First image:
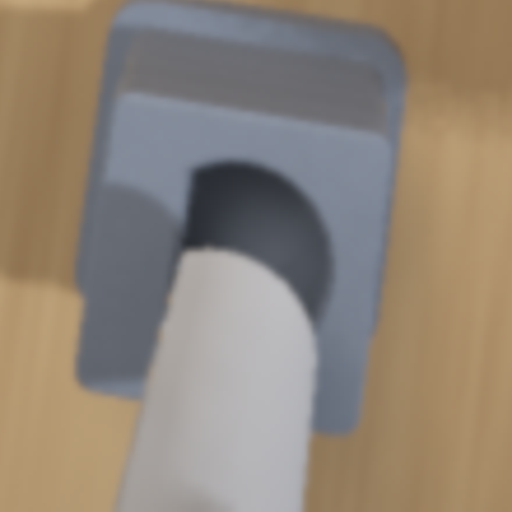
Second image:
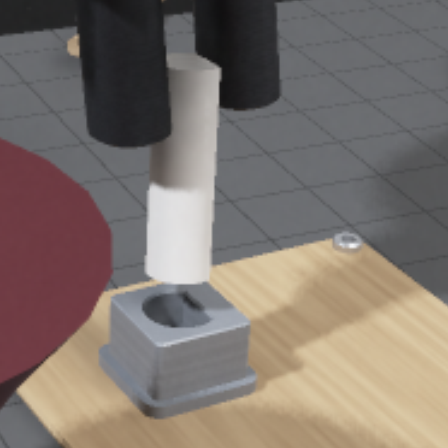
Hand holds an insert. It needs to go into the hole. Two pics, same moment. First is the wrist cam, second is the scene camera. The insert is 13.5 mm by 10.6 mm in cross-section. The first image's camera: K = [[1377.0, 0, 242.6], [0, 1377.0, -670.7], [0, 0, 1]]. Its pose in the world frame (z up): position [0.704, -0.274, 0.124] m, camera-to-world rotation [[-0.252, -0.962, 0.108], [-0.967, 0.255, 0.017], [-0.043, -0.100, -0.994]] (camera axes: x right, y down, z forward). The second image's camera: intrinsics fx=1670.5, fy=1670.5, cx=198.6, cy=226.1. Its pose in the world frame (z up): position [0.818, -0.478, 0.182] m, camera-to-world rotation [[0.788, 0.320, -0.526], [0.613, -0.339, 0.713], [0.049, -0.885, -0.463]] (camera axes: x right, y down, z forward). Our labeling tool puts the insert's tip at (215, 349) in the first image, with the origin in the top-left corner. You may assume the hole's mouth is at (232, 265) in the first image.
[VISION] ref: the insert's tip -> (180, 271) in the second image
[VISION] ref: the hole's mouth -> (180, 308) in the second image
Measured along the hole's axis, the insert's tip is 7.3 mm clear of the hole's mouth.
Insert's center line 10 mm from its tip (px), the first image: (191, 474)
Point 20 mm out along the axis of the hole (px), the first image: (215, 463)
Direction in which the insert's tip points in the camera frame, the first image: [0.13, -0.02, 0.99]
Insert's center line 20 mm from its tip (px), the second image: (185, 172)
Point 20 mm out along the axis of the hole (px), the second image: (184, 216)
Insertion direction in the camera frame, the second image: [-0.05, 0.88, 0.46]
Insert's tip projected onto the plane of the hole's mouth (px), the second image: (179, 304)
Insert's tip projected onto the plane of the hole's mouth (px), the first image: (222, 285)

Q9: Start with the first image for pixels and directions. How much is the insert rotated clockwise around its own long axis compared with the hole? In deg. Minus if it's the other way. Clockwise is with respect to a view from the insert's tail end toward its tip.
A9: 8.5

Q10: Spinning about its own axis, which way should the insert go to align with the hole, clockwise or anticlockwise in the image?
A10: It should go anticlockwise.

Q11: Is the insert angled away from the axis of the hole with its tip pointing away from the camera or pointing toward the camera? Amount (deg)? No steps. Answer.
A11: 7.2 degrees toward

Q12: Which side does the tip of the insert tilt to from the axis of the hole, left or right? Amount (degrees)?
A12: 4.2 degrees right

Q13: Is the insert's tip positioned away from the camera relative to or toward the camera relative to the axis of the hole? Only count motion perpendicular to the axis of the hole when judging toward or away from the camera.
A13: Away

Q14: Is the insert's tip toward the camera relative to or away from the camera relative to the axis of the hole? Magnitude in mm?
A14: 1.5 mm away
